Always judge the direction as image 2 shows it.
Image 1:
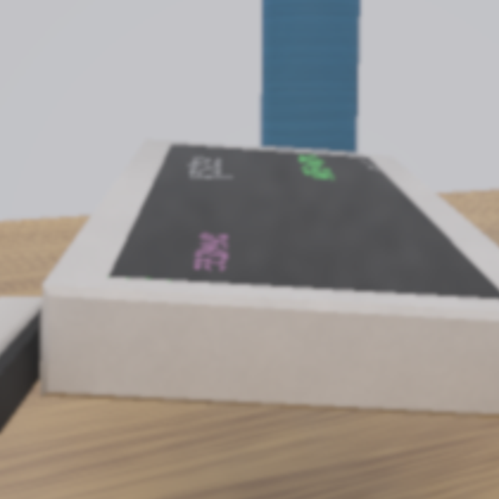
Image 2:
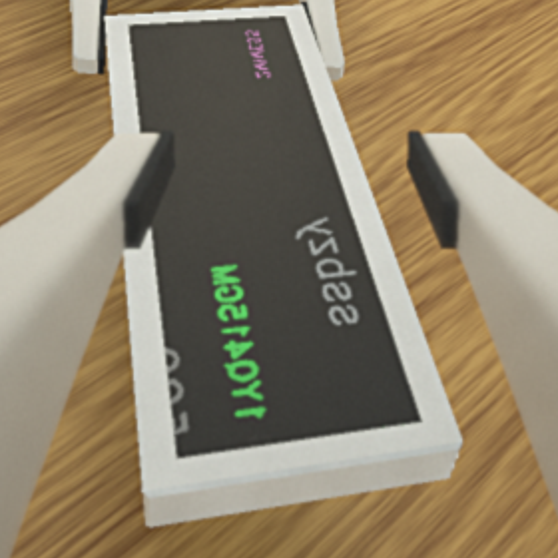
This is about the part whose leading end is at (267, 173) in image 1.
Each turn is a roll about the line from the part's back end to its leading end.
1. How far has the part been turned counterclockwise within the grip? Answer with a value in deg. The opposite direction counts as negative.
+4.3
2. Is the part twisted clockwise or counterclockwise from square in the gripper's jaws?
Counterclockwise
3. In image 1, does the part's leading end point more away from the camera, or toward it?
Away
